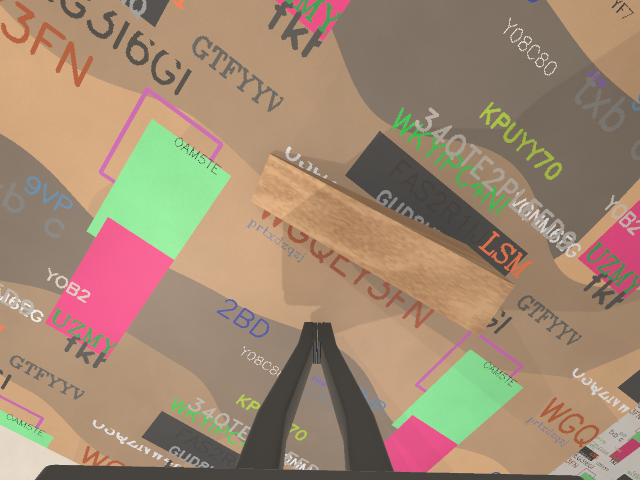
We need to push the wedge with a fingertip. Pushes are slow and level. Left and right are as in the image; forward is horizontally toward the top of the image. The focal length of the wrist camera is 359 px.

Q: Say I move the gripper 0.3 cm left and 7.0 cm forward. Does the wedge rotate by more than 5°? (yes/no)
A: yes
